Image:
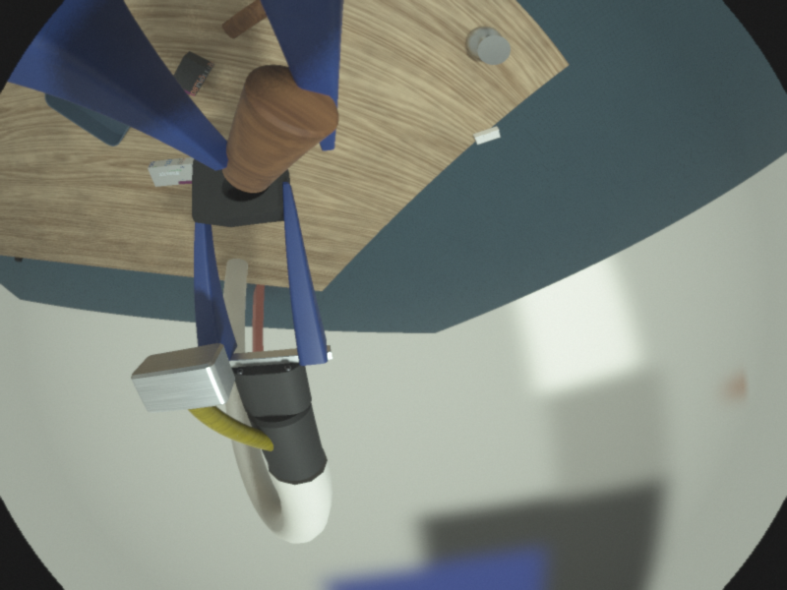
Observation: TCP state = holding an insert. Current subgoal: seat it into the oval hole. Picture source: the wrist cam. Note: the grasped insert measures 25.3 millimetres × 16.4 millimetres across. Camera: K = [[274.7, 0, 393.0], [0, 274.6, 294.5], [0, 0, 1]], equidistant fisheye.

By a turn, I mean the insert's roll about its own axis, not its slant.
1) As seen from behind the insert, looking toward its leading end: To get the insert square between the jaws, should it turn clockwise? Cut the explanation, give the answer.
No
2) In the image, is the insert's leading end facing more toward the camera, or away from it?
Away
